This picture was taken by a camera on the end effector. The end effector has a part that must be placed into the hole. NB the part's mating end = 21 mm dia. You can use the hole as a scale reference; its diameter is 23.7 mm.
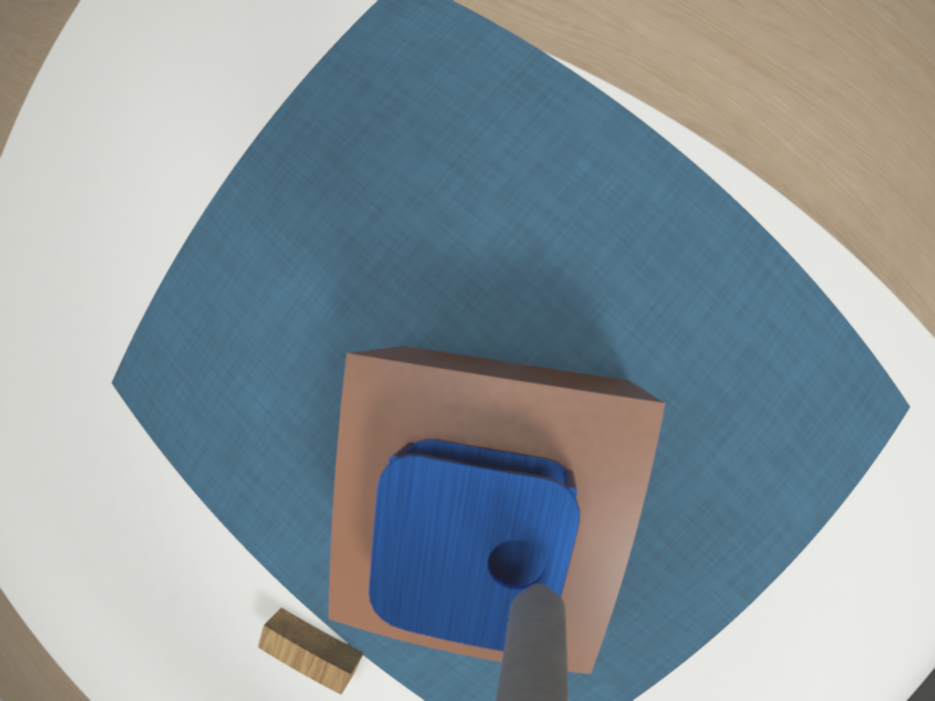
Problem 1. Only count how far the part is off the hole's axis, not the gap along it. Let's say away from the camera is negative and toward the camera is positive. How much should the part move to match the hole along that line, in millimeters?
+9 mm

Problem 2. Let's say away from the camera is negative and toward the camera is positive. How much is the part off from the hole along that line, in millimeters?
-9 mm

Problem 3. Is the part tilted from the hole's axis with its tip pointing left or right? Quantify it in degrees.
0°
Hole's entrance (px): [516, 565]
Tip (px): [538, 593]
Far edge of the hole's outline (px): [514, 589]
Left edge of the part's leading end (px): [526, 592]
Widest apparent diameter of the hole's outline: 58 px
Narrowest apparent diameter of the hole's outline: 49 px
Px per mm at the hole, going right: 2.4
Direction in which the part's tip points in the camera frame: [0.16, -0.06, 0.99]
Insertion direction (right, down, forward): [0.16, -0.05, 0.99]
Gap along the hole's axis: 7 mm
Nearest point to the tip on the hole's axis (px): [514, 573]
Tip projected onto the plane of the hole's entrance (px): [538, 584]
